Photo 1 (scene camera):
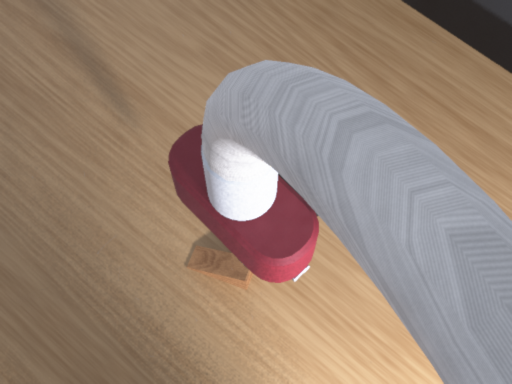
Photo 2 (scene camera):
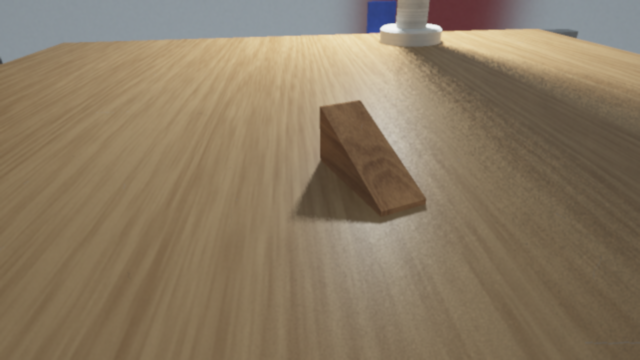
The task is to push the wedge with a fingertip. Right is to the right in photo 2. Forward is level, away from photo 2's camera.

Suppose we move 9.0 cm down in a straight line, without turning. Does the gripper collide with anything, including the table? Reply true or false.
true
